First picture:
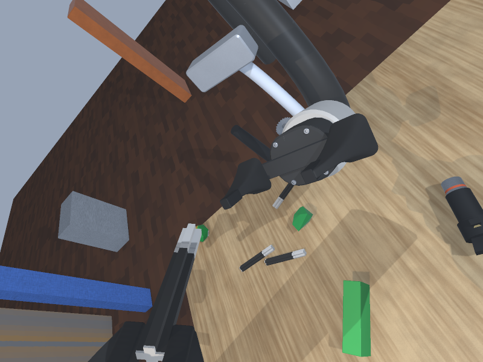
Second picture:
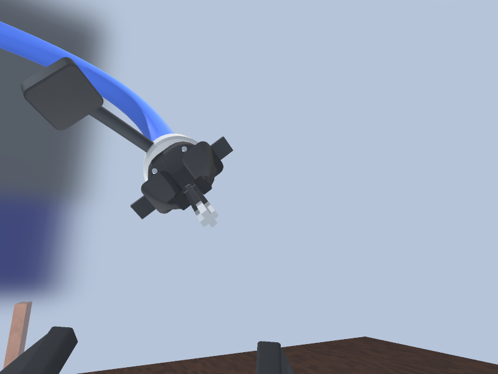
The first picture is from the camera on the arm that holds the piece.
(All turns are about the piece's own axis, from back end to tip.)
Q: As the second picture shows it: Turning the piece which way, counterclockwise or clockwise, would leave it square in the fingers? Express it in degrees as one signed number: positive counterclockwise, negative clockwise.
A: 0
